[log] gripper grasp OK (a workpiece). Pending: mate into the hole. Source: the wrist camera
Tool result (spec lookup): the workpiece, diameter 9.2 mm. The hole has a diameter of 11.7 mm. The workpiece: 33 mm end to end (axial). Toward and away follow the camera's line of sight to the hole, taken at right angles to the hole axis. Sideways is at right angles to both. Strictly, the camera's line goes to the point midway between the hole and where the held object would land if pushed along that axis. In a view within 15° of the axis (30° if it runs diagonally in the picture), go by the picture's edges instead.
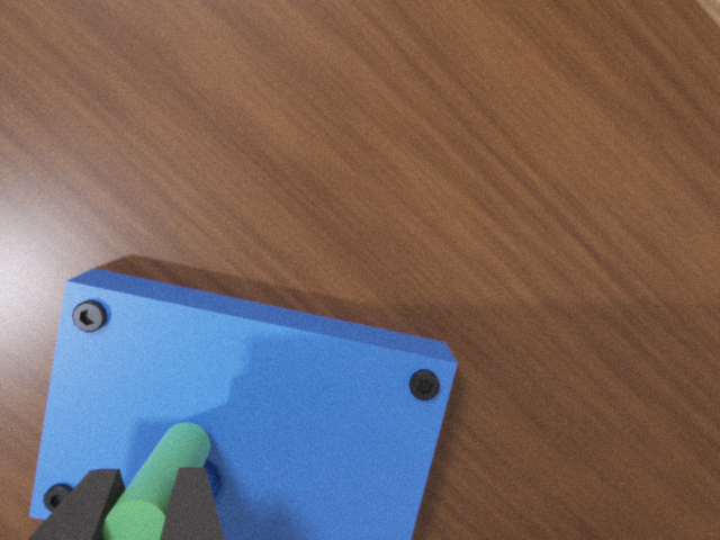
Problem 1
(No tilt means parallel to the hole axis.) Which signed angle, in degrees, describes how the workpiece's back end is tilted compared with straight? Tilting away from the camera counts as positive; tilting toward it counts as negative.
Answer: -4°

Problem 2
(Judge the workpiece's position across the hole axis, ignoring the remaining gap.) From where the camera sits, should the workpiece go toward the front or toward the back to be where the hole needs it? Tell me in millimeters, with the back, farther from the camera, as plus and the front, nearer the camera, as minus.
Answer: +8.5 mm

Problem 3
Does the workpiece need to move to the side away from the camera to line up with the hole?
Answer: Yes

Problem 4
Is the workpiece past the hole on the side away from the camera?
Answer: No

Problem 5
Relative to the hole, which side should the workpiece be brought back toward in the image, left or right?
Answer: Right
